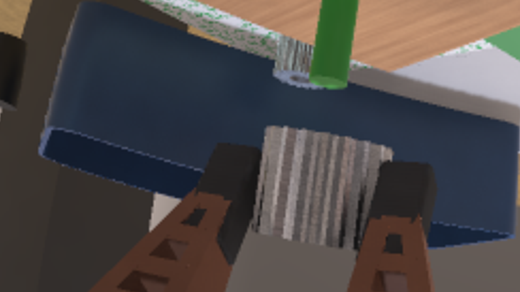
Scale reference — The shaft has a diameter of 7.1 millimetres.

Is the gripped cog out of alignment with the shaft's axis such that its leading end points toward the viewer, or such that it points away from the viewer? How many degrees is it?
7° toward

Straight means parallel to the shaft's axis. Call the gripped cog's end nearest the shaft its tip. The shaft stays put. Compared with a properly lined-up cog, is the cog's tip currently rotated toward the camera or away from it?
The tip is rotated 7° toward the camera.

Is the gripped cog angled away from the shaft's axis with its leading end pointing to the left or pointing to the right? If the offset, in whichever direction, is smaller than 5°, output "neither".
neither

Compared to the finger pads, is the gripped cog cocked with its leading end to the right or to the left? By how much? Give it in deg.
3° right
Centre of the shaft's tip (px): (327, 82)
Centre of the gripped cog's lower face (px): (329, 140)
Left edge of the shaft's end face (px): (308, 78)
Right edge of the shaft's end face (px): (346, 85)
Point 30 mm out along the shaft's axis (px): (307, 242)
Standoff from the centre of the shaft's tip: 11.1 mm
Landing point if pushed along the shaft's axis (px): (337, 82)
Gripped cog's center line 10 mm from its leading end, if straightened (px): (322, 194)
